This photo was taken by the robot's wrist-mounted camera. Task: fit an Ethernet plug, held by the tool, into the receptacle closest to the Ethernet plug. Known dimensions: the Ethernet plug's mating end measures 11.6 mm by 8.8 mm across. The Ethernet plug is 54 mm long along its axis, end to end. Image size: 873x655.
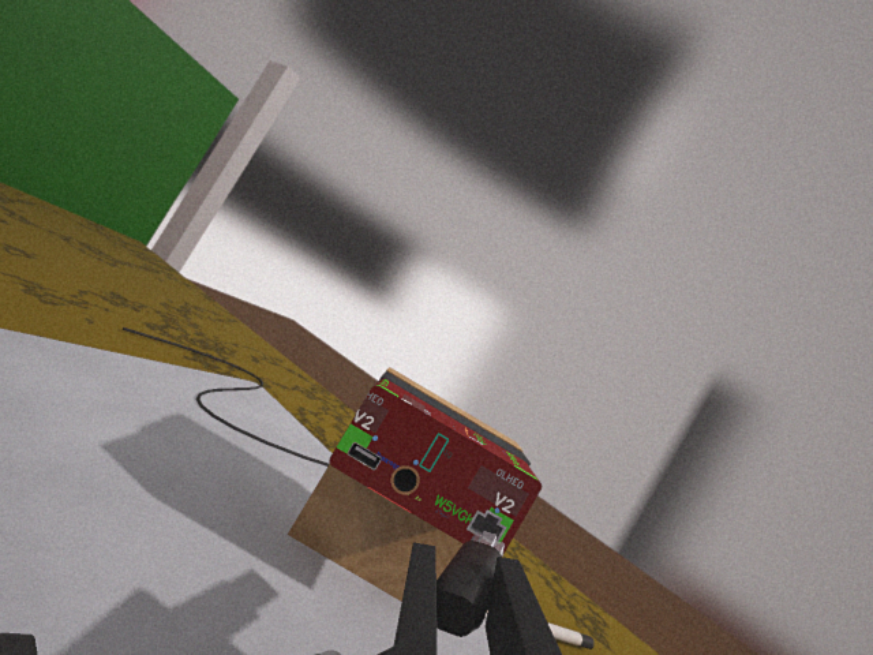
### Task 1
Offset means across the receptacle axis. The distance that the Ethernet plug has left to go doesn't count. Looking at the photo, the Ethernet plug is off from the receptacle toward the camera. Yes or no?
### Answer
No

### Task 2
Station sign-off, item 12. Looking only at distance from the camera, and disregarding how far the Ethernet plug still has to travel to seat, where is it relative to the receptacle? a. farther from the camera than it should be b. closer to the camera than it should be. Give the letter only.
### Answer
a

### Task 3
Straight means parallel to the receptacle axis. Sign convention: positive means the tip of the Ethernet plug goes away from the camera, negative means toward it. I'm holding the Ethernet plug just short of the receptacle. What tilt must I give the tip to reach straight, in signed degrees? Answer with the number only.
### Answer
-13.4

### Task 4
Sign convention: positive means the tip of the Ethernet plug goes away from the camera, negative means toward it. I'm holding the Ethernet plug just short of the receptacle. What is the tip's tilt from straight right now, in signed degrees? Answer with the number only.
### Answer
13.4

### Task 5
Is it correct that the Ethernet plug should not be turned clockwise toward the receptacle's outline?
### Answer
No

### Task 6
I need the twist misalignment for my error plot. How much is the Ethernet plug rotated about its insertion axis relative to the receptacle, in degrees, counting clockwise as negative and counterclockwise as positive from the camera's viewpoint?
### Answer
20.8°

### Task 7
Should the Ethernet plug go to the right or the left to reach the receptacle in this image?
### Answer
The right

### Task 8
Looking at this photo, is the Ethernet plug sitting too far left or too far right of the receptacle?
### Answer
It's sitting too far left.

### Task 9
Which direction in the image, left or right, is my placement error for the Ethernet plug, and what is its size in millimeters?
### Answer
Left, 1.4 mm

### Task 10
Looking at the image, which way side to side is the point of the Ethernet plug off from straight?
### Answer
Right
